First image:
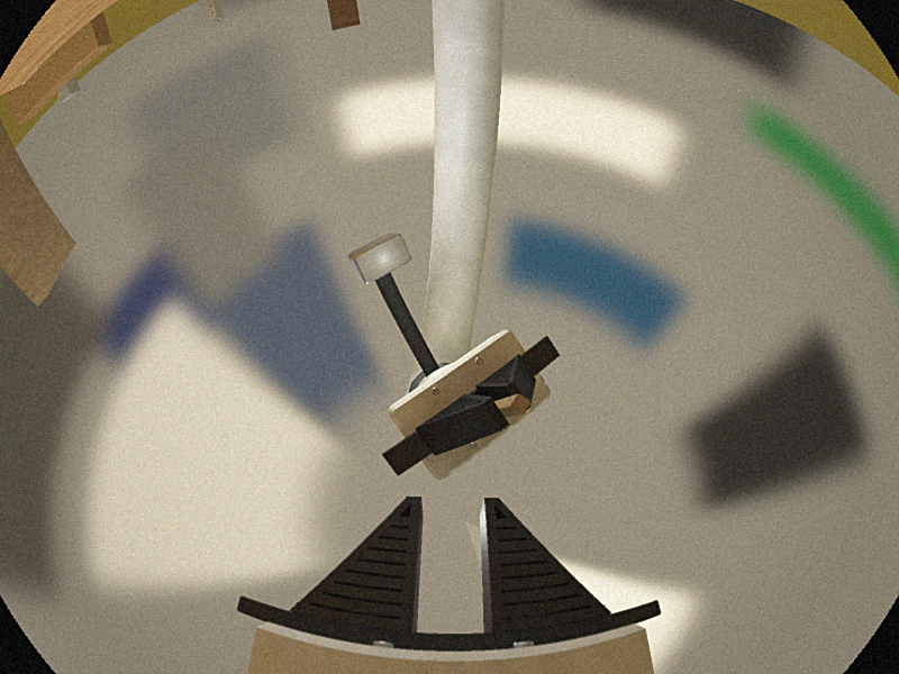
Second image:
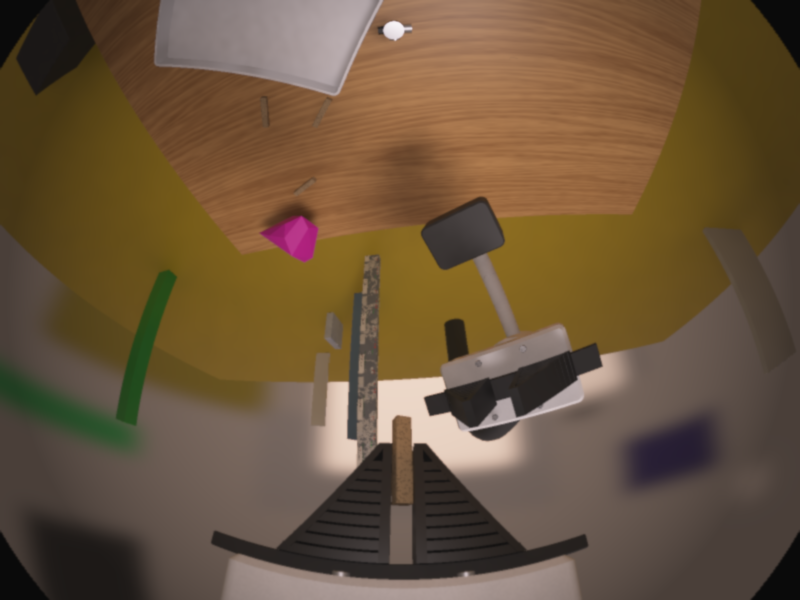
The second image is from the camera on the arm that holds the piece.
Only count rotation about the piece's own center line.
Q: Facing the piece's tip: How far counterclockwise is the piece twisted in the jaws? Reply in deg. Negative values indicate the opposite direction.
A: 19
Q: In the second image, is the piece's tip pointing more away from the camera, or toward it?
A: away
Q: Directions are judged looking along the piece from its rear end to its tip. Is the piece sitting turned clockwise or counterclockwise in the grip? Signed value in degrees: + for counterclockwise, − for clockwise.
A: -19
